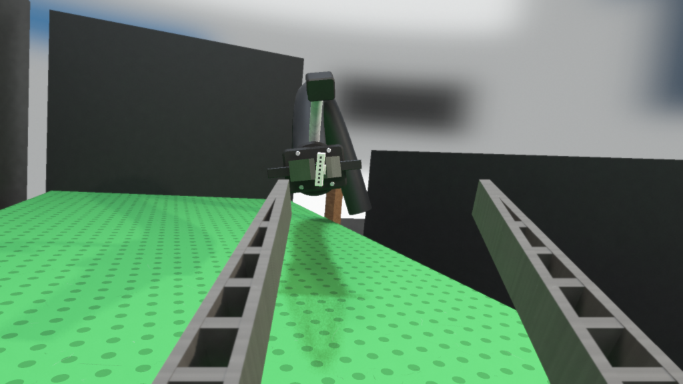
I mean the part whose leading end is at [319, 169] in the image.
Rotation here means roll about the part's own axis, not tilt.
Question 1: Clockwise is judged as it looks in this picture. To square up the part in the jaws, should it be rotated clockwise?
No

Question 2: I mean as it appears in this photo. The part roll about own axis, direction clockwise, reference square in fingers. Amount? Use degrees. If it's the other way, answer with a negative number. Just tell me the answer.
11

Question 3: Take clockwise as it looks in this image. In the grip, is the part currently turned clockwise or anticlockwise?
Clockwise
